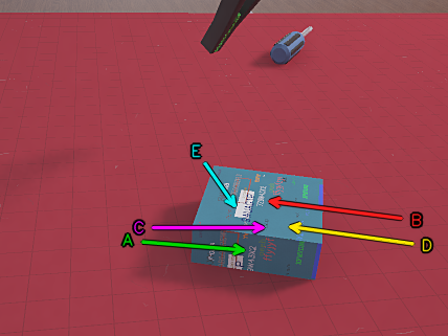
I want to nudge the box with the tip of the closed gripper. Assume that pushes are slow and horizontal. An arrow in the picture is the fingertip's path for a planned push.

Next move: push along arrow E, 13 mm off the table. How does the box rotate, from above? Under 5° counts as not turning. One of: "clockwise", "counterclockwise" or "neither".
counterclockwise
